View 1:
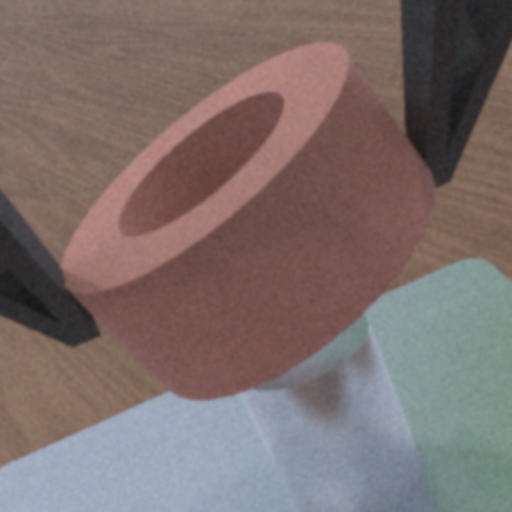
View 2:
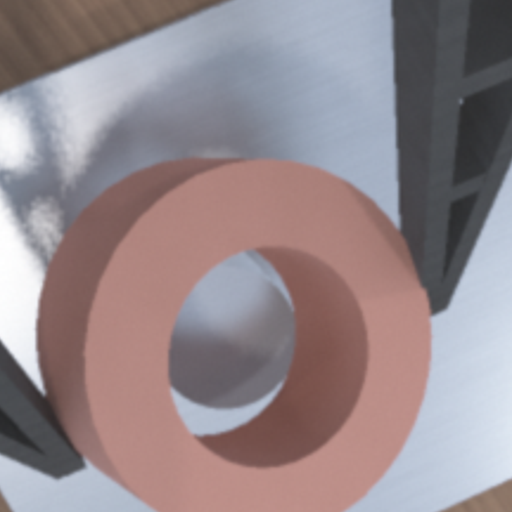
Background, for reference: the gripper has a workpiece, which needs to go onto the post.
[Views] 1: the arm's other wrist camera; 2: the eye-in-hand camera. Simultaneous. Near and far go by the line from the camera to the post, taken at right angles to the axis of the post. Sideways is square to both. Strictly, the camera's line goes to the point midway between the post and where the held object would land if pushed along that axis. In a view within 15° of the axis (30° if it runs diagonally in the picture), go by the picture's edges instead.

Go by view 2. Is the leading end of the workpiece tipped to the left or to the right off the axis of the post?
Left

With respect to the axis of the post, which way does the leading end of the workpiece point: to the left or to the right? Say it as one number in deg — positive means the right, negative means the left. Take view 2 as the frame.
-16.2

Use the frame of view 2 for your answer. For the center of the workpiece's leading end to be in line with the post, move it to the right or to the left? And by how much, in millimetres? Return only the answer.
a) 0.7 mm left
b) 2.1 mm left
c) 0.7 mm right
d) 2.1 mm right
d

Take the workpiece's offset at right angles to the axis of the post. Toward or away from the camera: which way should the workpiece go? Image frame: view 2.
Away from the camera

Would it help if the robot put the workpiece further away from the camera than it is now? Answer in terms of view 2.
Yes
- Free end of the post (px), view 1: (299, 346)
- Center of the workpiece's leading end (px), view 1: (293, 273)
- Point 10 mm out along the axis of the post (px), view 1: (274, 287)
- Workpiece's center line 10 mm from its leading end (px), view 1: (246, 217)
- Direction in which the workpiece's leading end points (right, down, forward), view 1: [0.55, 0.64, 0.53]
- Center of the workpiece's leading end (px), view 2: (207, 337)
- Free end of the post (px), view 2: (226, 339)
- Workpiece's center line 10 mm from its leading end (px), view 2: (239, 348)
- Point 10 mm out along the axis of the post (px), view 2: (238, 358)
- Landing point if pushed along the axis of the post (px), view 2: (193, 313)
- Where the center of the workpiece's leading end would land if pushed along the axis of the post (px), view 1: (326, 354)
